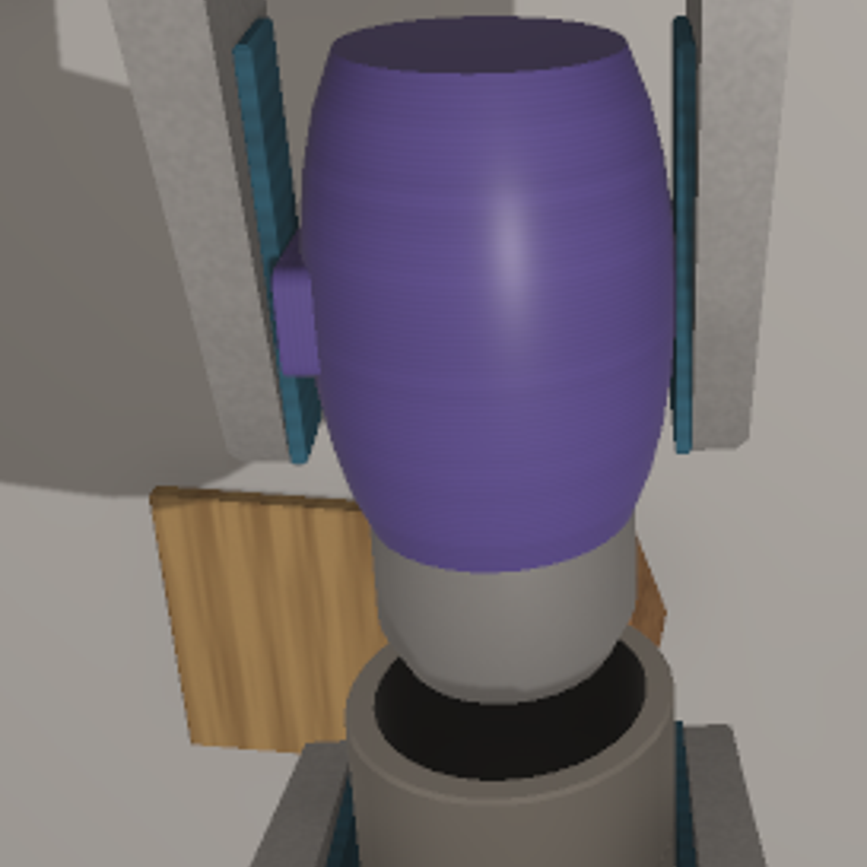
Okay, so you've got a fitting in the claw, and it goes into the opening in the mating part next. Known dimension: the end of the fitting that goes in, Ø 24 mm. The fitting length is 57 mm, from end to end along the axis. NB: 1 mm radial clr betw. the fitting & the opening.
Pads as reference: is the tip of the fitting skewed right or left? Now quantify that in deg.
0 degrees
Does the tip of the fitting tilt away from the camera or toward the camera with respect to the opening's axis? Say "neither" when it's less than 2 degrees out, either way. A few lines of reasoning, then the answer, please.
If it were straight, the fitting would be seen about 55° from end-on
It's seen about 55° from end-on
Its rear end leans 55 - 55 = 0°
=> neither
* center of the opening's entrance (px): (511, 689)
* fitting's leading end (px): (510, 639)
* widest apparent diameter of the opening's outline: 273 px
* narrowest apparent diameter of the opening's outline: 166 px
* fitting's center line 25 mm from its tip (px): (499, 402)
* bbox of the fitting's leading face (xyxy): [406, 583, 612, 703]
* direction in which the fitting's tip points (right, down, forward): [-0.01, 0.93, 0.38]
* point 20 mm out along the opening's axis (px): (502, 507)
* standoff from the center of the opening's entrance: 5.2 mm
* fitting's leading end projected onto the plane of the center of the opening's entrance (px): (513, 684)
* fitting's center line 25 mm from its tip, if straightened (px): (498, 402)
